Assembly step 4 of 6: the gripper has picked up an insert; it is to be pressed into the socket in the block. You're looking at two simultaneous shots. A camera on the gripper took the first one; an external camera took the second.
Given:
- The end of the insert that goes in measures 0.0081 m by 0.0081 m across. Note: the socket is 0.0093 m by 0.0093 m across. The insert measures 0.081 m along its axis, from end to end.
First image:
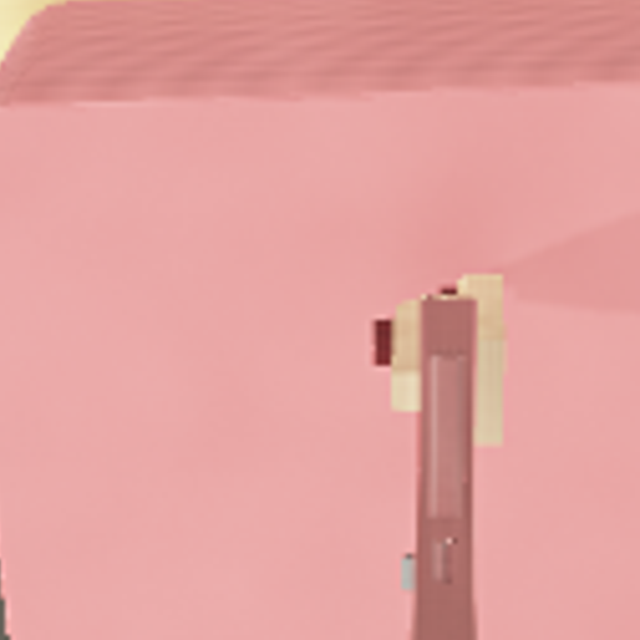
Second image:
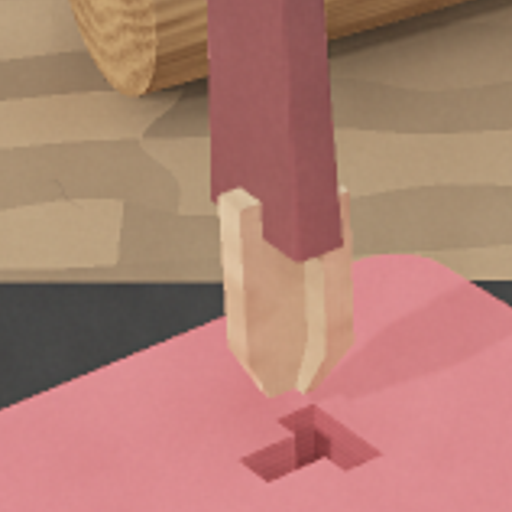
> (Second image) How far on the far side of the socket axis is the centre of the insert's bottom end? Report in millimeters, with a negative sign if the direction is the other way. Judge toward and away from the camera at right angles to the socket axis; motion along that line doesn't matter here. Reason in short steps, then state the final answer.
The second image: leading end at (284, 387), socket at (300, 449)
The first image: leading end at (448, 302), socket at (429, 340)
Let g be the gap along the axis, d the offset away from the second image's camera, and s the offset to the right in the second image
s ≈ -1.0 mm
In the second image it looks 5.0 mm out along the axis: 0.83 g + 0.56 d = 5.0
In the first image it looks -3.1 mm out along the axis: 0.38 g - 0.8 d + 0.47 s = -3.1
Solving: g = 2.9 mm, d = 4.7 mm
Final answer: 4.7
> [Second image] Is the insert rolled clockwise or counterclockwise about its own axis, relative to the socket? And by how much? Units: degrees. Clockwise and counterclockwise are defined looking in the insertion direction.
clockwise, 3 degrees
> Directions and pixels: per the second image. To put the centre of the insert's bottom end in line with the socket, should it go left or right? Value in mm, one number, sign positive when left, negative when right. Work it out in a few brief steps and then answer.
Leading end at (284, 387), socket at (300, 449)
Gap along the axis ≈ 2.9 mm
Pushed straight in, it lands at (286, 418)
Its miss has a component of 13.2 px left
Scale that way ≈ 12.63 px/mm
Offset = 13.2 / 12.63 = 1.0 mm
Final answer: -1.0
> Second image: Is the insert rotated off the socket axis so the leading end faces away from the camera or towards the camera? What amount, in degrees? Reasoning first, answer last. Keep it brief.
If it were straight, the insert would be seen about 57° from end-on
It's seen about 57° from end-on
Its rear end leans 57 - 57 = 0°
Final answer: 0 degrees
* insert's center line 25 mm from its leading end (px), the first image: (446, 432)
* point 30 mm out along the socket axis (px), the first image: (424, 502)
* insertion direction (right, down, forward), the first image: [0.01, -0.46, 0.89]
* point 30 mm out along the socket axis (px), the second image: (284, 101)
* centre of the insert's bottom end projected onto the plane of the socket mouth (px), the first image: (448, 289)
